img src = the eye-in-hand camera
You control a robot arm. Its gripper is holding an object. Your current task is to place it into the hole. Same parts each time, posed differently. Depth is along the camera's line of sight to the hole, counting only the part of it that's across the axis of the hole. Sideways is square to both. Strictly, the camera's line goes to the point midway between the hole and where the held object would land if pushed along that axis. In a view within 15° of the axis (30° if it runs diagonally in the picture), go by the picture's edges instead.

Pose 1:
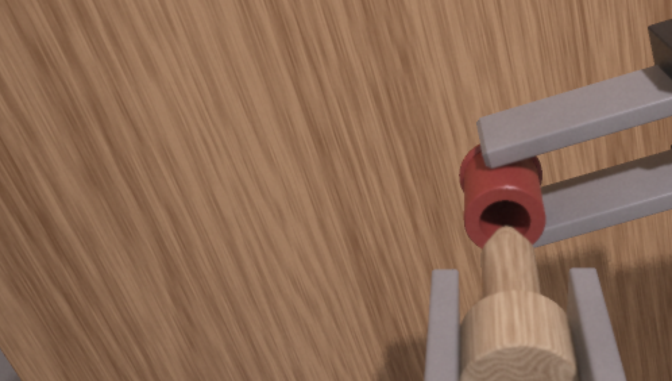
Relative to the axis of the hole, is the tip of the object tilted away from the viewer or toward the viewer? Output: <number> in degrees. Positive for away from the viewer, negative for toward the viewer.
0
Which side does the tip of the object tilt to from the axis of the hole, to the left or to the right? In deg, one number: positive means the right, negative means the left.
0
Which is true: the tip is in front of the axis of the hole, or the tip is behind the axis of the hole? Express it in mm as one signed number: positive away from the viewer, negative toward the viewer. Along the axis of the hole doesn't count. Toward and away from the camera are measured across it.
0.0
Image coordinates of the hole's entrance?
(504, 221)
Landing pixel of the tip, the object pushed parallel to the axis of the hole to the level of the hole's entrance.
(504, 221)
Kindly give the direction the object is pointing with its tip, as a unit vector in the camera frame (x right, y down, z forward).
[0.01, -0.43, 0.90]

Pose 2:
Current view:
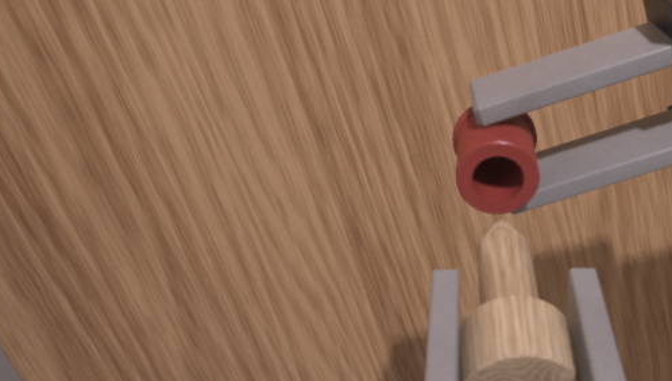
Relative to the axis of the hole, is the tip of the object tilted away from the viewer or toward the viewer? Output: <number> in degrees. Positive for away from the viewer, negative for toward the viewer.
-6
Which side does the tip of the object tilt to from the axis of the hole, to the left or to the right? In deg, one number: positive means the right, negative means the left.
-2
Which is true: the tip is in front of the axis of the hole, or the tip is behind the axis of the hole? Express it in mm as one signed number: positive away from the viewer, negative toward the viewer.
10.4
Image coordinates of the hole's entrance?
(497, 179)
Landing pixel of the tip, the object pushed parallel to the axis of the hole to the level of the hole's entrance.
(499, 212)
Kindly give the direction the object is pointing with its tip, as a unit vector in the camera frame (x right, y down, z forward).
[-0.02, -0.49, 0.87]

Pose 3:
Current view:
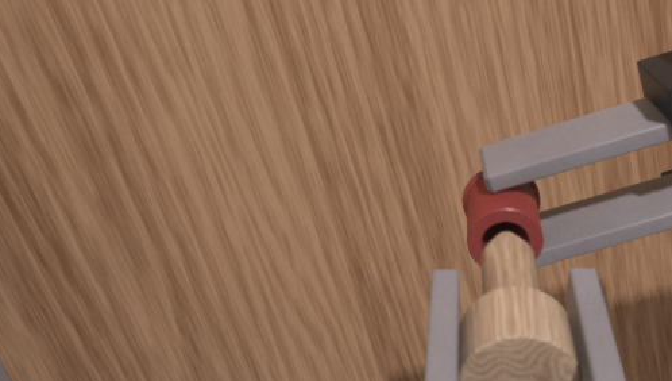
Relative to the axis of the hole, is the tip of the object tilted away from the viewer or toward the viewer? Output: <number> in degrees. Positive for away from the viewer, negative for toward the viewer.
0
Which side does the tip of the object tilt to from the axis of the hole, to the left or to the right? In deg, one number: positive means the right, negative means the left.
0
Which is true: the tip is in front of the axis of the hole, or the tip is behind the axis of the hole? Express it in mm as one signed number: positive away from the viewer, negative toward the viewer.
-10.7
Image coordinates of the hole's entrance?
(505, 242)
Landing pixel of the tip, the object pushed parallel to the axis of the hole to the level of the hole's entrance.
(503, 211)
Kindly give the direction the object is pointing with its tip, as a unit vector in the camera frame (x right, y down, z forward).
[0.02, -0.37, 0.93]

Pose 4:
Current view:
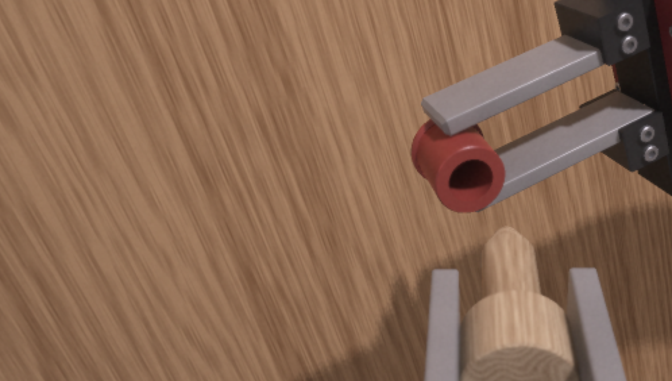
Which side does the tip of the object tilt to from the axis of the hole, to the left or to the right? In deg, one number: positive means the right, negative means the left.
17
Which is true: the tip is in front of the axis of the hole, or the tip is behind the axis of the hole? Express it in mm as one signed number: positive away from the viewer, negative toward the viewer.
1.7
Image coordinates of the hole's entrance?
(471, 180)
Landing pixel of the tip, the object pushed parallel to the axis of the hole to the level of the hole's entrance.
(471, 186)
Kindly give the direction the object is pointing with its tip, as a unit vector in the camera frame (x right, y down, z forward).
[0.01, -0.43, 0.90]

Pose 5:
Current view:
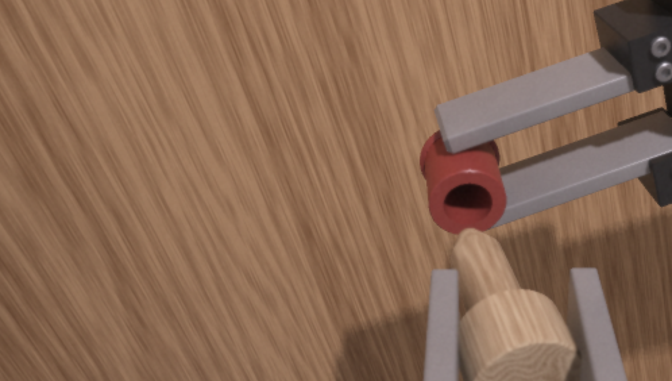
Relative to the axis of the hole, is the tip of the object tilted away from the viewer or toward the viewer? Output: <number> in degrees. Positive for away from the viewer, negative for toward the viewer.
0
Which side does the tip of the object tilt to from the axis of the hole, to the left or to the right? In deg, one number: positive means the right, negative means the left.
-8
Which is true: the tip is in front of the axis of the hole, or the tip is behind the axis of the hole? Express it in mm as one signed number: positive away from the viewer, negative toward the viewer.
-0.5
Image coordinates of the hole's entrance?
(467, 204)
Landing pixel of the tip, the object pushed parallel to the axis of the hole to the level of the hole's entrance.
(462, 203)
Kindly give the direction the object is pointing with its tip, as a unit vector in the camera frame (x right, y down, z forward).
[-0.22, -0.42, 0.88]

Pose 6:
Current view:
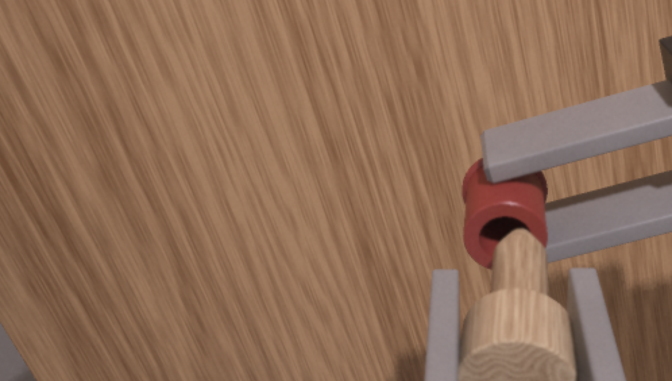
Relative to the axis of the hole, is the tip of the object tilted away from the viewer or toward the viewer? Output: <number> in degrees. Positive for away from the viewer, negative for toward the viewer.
1
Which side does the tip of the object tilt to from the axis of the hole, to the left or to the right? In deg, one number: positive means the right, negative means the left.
3
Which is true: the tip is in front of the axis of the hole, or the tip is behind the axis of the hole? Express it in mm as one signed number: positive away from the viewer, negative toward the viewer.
-0.1
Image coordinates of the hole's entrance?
(505, 238)
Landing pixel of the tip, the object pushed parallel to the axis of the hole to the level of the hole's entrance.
(520, 238)
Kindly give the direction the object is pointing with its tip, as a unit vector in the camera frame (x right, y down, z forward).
[0.10, -0.40, 0.91]

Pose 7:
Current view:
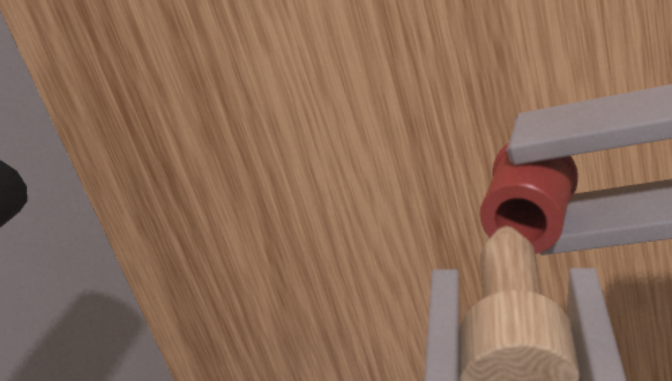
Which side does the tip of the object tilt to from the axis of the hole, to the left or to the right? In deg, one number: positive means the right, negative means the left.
-14
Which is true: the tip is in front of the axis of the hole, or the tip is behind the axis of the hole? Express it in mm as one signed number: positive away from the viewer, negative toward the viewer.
3.9
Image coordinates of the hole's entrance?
(520, 220)
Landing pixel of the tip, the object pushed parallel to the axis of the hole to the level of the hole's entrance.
(508, 229)
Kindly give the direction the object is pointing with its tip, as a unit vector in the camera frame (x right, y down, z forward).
[0.01, -0.43, 0.90]

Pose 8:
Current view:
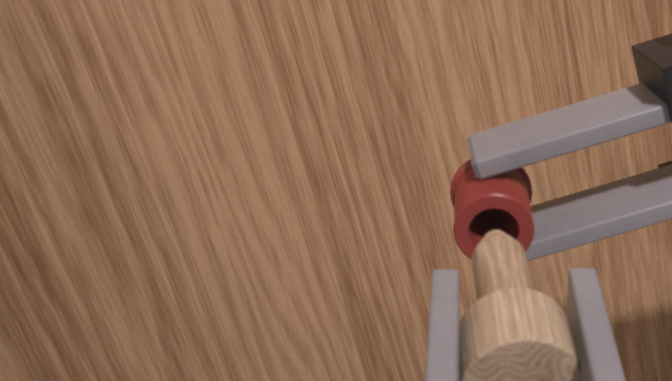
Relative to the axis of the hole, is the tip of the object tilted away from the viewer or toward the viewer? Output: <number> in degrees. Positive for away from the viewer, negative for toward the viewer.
-4
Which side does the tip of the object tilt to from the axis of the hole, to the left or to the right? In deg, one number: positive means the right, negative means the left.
-4
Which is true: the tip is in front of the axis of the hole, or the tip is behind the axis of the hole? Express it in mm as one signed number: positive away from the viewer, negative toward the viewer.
-2.0
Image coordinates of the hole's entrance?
(493, 231)
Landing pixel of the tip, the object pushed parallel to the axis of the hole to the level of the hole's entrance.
(494, 224)
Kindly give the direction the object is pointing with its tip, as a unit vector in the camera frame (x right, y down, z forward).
[-0.05, -0.39, 0.92]
